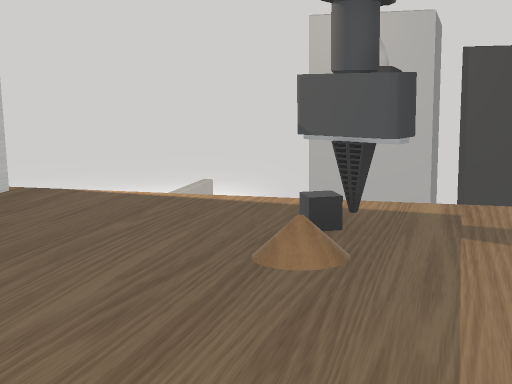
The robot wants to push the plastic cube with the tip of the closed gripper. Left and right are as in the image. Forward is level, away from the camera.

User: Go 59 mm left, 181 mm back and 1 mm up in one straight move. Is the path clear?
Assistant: No
